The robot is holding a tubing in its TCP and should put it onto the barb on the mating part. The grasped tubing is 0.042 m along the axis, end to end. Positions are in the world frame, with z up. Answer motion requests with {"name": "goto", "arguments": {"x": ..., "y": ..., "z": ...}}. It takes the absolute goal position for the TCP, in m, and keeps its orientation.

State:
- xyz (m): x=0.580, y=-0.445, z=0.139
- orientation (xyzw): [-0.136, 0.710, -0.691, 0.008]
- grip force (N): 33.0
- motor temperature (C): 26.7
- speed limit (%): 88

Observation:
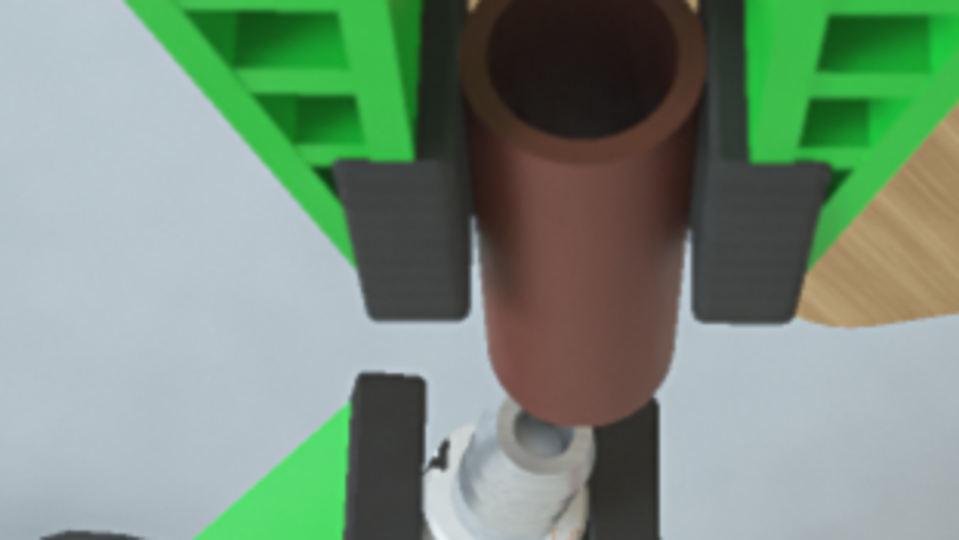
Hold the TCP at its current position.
{"name": "goto", "arguments": {"x": 0.580, "y": -0.445, "z": 0.139}}
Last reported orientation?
[-0.136, 0.710, -0.691, 0.008]
